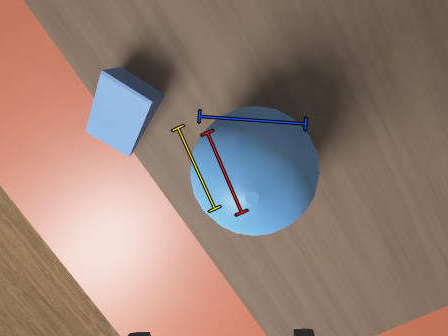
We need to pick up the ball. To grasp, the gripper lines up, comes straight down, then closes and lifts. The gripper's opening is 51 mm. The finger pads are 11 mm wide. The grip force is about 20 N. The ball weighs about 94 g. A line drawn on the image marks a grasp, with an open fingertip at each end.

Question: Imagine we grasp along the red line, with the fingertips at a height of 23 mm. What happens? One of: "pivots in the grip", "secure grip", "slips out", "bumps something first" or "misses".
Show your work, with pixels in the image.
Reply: Open fingertips: (207, 132) and (241, 212)
Way in: a finger hits the ball at (245, 233).
Answer: bumps something first
